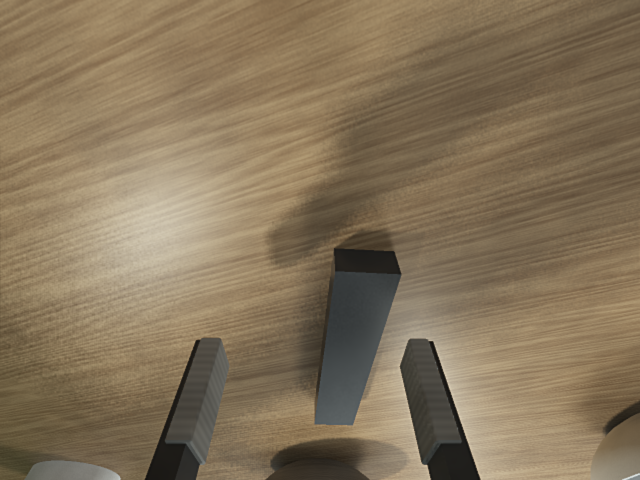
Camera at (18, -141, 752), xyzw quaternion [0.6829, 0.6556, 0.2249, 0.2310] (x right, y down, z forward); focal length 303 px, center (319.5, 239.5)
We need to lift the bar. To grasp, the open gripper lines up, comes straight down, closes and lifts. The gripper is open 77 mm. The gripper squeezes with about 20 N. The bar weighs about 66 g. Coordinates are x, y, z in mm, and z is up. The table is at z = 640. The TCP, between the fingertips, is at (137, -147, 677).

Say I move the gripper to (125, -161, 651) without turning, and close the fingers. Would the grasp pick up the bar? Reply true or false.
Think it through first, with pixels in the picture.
Open fingertips: (206, 288) and (366, 290)
Their height above the table: 11 mm
Way in: a finger hits the bar at (387, 282).
Answer: false
